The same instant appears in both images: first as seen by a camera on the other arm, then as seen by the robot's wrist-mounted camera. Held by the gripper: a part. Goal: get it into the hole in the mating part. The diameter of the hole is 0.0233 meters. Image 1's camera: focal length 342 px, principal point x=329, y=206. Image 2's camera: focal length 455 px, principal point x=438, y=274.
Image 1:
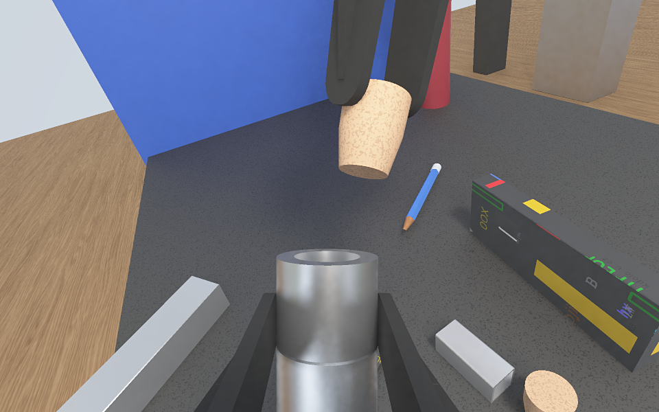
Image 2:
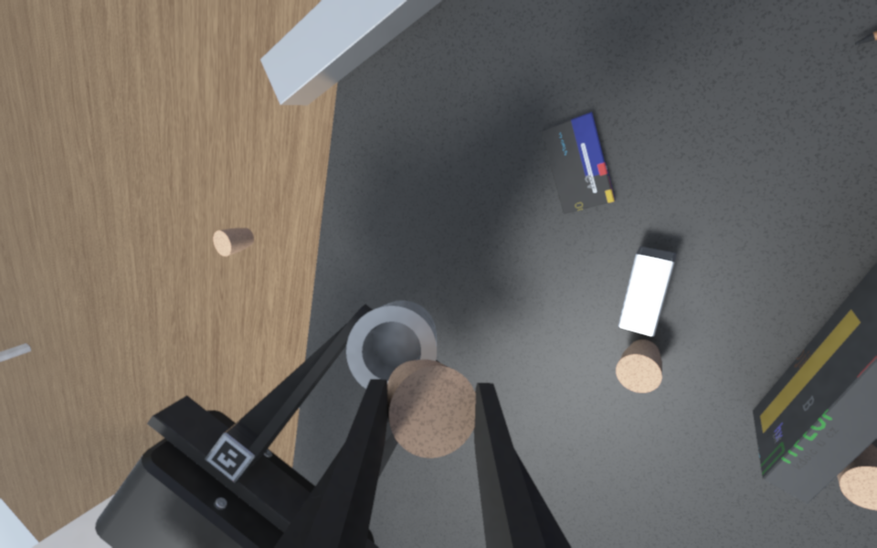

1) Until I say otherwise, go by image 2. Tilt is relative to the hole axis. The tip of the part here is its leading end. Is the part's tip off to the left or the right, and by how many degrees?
The left, 14°

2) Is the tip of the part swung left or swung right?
It's swung left.

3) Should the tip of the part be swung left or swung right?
It should be swung right.

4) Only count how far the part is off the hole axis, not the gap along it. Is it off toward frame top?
No

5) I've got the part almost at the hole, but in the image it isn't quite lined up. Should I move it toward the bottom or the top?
top

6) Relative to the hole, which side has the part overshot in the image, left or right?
Right

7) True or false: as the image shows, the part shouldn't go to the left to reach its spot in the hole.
False
